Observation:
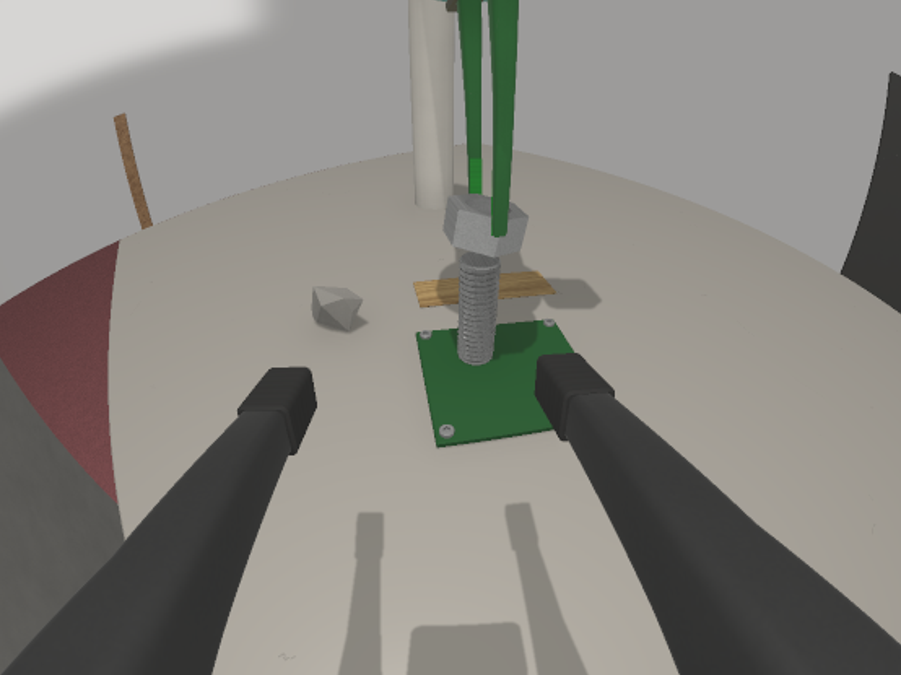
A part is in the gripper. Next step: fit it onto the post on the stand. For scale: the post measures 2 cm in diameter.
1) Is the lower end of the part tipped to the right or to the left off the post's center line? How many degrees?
9 degrees left
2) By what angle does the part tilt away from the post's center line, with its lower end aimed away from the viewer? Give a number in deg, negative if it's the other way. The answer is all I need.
-1
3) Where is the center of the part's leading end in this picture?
[481, 240]
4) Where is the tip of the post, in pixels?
[480, 258]
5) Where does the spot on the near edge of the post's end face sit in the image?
[479, 267]
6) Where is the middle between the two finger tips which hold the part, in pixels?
[485, 222]
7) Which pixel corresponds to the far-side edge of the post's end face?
[480, 251]
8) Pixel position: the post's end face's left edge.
[460, 257]
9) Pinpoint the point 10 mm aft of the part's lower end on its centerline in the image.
[485, 220]
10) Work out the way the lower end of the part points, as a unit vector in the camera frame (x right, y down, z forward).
[-0.13, 0.78, 0.62]
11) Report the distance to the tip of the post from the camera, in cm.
18.4 cm
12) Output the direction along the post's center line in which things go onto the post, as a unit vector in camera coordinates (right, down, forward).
[0.02, 0.78, 0.63]
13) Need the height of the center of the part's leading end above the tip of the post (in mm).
9.4
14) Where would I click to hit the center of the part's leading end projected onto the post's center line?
[481, 240]
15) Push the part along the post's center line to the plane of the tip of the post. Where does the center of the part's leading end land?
[480, 258]
